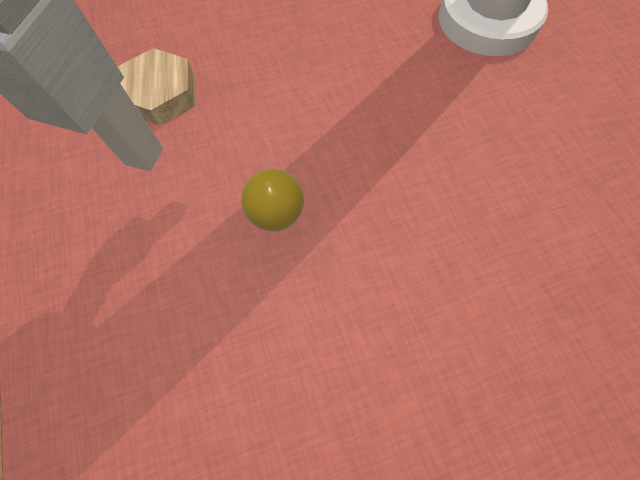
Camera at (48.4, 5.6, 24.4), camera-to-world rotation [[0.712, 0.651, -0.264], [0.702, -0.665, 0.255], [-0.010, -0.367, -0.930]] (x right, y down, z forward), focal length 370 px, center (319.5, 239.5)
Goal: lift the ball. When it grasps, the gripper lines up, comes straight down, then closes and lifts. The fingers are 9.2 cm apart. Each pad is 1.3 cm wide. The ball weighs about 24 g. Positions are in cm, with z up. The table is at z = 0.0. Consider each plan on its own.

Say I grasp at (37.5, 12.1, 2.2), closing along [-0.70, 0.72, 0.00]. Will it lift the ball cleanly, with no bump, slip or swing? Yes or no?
Yes

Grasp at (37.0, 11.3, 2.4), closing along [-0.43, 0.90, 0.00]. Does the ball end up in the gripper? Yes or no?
Yes

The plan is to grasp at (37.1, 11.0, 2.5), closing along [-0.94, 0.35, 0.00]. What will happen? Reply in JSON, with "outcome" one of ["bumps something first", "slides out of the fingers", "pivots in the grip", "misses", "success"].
{"outcome": "success"}

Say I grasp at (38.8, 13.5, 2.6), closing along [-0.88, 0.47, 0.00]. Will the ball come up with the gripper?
No.
